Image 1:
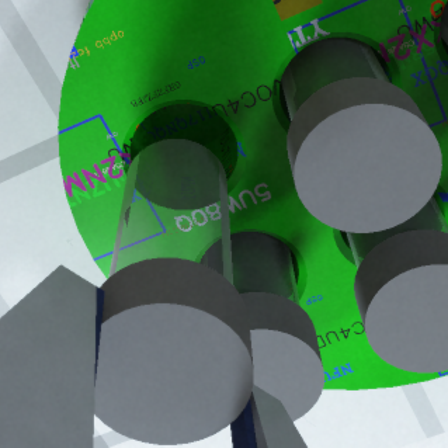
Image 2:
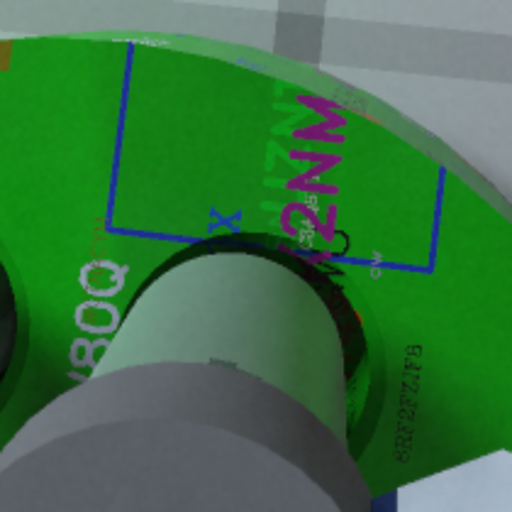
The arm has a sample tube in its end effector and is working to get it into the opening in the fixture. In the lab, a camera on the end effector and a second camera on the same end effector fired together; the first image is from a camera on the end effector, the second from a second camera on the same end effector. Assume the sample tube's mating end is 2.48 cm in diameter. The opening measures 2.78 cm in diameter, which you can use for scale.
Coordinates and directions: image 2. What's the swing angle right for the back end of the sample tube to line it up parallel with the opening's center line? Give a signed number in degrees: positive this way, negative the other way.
-2
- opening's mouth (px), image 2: (248, 372)
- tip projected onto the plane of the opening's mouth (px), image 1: (177, 165)
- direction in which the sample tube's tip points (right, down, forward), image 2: [-0.02, 0.05, 1.00]
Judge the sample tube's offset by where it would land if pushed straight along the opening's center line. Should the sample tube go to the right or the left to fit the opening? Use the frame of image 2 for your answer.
It should go to the right.
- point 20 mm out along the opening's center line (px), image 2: (230, 422)
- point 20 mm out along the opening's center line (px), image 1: (183, 196)
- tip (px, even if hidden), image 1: (176, 182)
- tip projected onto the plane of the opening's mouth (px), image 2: (238, 347)
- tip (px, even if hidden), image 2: (229, 366)
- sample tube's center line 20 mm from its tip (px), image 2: (215, 421)
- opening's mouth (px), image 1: (183, 156)
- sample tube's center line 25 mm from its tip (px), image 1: (173, 235)
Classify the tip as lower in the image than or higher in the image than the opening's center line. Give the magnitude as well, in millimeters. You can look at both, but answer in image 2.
3 mm higher
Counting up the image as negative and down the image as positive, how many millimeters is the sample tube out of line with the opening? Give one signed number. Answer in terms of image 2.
-3 mm
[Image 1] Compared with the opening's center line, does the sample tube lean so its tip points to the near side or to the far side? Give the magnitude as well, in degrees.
2° to the far side
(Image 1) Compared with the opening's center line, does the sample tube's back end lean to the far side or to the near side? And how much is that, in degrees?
2° to the near side
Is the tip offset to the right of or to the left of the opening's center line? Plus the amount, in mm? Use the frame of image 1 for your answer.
2 mm left
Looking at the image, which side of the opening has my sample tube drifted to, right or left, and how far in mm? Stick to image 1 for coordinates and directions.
Left, 2 mm
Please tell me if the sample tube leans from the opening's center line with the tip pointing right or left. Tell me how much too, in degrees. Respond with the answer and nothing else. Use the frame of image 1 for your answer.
1° right
